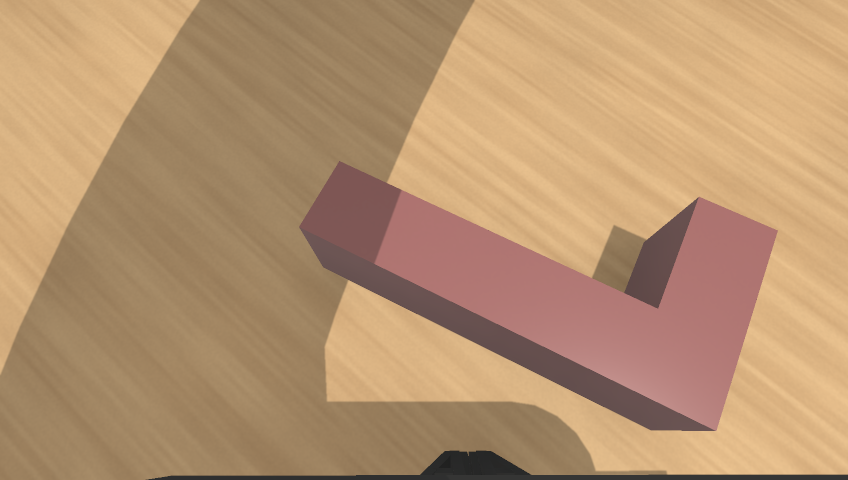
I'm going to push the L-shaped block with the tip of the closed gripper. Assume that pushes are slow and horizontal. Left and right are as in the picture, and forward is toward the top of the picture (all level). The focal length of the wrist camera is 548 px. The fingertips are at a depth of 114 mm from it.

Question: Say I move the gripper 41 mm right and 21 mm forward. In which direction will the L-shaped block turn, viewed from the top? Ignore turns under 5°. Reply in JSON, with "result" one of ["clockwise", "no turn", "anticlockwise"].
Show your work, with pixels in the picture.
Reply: The push goes from [467, 469] to [650, 366].
In the picture, it goes mostly right.
The center of mass is at [545, 298]. Projected to the push's height, it's at [540, 303].
The push's line passes below the center of mass.
Pushing right, below the center of mass, turns it counterclockwise.
Answer: {"result": "anticlockwise"}
